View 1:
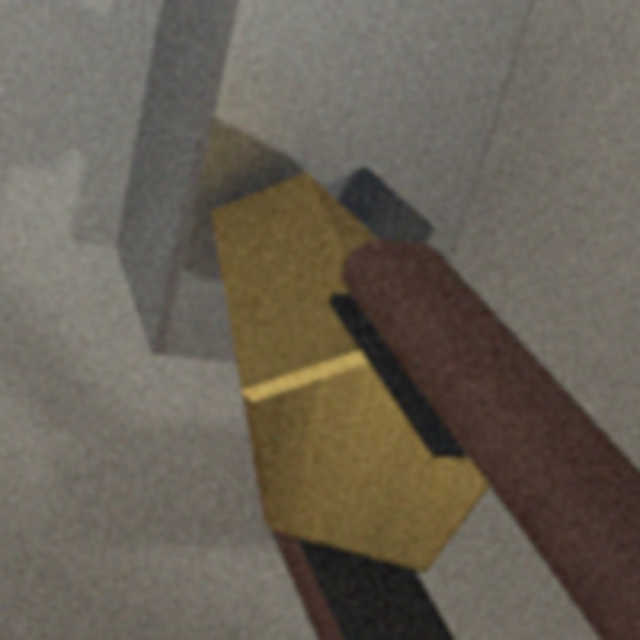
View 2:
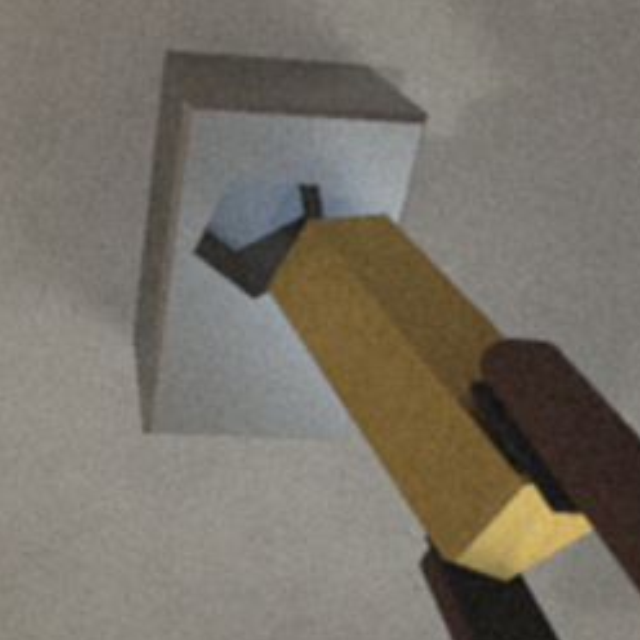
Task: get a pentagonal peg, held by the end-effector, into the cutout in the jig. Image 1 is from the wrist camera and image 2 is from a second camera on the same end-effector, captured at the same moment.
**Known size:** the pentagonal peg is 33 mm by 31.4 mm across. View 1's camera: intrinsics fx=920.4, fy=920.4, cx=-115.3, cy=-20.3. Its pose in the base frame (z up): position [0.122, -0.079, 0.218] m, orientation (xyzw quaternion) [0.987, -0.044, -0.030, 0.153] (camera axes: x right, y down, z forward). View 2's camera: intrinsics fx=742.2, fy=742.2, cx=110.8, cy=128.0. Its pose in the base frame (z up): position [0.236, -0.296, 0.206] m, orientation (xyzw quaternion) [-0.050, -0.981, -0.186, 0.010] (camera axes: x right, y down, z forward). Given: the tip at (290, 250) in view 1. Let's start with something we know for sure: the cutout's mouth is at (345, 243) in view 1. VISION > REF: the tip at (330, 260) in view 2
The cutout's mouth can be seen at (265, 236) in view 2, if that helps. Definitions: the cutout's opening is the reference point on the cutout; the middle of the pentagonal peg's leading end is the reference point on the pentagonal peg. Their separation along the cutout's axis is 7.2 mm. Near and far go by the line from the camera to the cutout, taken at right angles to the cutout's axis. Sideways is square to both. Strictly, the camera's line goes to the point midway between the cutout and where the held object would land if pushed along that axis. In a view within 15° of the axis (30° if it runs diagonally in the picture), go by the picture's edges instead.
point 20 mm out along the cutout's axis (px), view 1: (390, 304)
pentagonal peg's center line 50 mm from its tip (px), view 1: (338, 387)
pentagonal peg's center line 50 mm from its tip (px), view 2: (467, 433)
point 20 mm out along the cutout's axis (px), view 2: (285, 281)
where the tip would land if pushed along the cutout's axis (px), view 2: (321, 245)
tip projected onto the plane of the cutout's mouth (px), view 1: (278, 230)
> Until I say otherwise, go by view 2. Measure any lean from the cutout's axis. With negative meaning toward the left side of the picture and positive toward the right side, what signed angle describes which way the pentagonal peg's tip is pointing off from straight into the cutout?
-7°
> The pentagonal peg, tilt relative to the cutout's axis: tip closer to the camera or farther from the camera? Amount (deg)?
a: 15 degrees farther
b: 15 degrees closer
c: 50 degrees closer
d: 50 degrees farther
b
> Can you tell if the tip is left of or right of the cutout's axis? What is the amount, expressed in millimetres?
right, 11.2 mm
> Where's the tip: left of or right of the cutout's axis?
right
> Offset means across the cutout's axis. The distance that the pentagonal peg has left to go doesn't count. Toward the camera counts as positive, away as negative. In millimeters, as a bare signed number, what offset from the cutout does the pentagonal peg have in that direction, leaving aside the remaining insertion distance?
-9.3
